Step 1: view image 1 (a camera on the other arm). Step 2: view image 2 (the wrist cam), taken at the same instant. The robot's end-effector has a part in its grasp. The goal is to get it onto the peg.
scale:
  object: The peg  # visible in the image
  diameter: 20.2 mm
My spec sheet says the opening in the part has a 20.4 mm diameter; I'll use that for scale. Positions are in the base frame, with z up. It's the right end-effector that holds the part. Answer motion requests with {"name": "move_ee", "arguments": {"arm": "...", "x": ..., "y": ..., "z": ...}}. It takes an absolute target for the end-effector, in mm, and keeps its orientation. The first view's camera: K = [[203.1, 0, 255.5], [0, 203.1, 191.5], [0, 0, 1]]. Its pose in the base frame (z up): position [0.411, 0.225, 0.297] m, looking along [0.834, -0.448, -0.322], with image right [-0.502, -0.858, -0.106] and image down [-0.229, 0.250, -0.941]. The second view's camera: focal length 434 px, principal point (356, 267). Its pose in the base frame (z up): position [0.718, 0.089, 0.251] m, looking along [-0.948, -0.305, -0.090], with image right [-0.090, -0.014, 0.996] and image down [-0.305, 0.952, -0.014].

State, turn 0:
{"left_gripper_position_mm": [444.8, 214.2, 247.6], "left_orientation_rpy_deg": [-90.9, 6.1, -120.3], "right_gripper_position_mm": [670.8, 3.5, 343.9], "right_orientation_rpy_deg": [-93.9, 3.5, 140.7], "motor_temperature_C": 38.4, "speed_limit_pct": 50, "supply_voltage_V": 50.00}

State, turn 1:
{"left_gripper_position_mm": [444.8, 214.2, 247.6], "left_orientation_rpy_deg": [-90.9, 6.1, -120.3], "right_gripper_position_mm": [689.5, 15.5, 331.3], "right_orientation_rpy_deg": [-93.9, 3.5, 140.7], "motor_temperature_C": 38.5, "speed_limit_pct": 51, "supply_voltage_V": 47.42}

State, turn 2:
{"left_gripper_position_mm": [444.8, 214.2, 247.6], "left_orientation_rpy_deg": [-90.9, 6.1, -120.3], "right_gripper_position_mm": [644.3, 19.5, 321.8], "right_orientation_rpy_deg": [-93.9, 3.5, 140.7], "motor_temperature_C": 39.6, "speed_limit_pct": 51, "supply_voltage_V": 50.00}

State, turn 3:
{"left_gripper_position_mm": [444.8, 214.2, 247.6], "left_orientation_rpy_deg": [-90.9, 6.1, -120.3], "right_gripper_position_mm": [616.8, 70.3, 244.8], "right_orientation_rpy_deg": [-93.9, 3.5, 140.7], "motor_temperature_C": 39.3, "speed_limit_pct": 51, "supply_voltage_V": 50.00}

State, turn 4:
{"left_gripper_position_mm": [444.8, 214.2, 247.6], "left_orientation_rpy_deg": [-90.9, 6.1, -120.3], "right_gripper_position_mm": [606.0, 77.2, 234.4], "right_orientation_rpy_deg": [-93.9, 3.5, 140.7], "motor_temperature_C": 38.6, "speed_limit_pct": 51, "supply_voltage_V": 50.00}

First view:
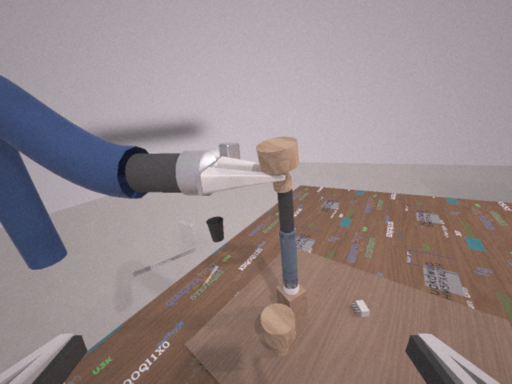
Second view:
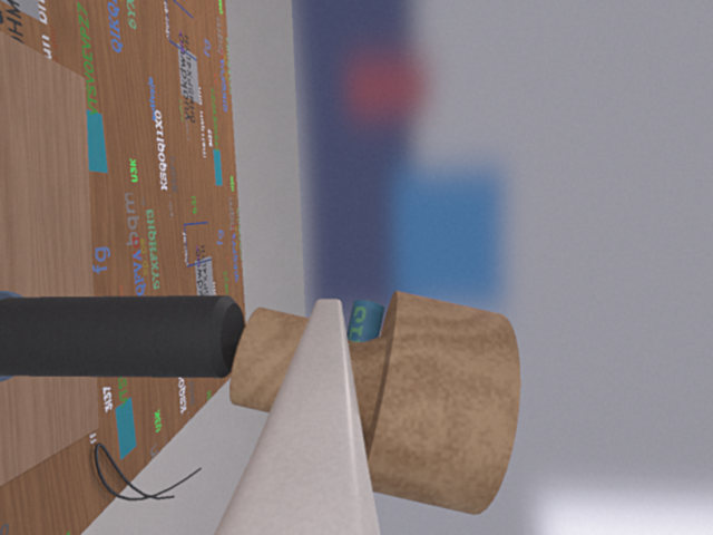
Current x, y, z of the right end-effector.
[606.0, 77.2, 234.4]
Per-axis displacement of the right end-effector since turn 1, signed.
[-83.5, 61.7, -96.9]
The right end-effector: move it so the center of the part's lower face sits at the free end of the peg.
{"name": "move_ee", "arguments": {"arm": "right", "x": 608.5, "y": 73.0, "z": 231.5}}
